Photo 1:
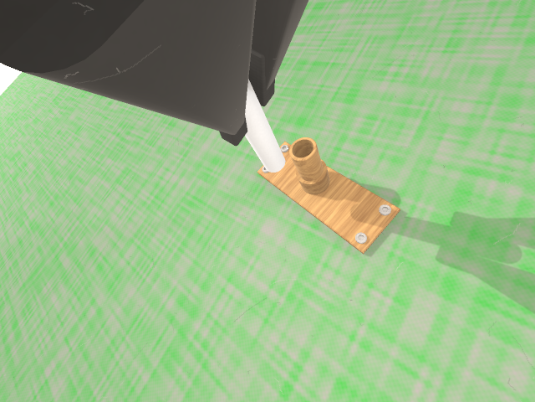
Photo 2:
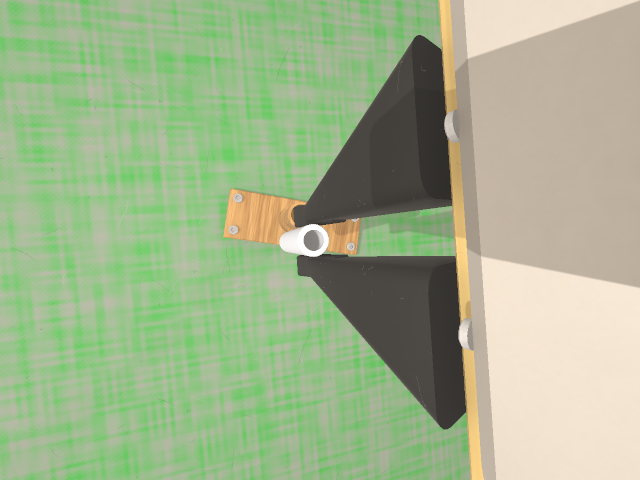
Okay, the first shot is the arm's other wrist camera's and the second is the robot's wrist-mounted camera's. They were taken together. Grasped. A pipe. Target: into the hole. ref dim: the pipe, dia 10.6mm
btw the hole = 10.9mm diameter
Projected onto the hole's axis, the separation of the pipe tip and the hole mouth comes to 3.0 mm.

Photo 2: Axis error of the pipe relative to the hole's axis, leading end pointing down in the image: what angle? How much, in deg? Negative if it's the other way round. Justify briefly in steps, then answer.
Leading end at (289, 242)
50 mm back along its center line: (313, 240)
If it were straight, that would be at (307, 244)
The difference has a component of 3.9 px up in the image
At about 3.08 px/mm, that's 3.9 / 3.08 = 1.3 mm
Its tail end leans asin(1.3 / 50) = 1° that way, so its leading end points down in the image
=> 1
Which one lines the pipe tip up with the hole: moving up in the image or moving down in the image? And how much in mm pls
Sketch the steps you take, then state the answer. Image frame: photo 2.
Leading end at (289, 242), hole at (301, 214)
Gap along the axis ≈ 3.0 mm
Pushed straight in, it lands at (289, 241)
Its miss has a component of 27.2 px down in the image
Scale that way ≈ 1.91 px/mm
Offset = 27.2 / 1.91 = 14.2 mm
=> 14.2 mm up
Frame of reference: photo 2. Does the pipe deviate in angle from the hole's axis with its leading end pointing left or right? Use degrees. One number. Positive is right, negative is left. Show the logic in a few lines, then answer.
Leading end at (289, 242)
50 mm back along its center line: (313, 240)
If it were straight, that would be at (307, 244)
The difference has a component of 5.4 px right
At about 3.02 px/mm, that's 5.4 / 3.02 = 1.8 mm
Its tail end leans asin(1.8 / 50) = 2° that way, so its leading end points left
=> -2
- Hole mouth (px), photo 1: (302, 148)
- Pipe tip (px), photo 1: (274, 163)
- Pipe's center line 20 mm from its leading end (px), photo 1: (261, 137)
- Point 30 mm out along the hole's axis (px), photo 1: (285, 102)
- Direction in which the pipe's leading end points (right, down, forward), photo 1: [0.32, 0.39, 0.87]
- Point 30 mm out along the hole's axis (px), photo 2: (312, 208)
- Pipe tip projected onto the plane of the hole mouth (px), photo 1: (276, 166)
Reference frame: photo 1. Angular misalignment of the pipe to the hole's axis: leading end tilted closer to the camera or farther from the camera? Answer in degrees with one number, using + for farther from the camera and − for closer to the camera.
1
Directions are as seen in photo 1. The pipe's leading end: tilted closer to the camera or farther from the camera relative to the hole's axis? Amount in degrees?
1° farther
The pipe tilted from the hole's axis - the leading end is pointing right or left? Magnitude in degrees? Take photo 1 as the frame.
2° left
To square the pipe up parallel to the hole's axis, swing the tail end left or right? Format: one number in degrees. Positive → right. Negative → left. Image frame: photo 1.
-2
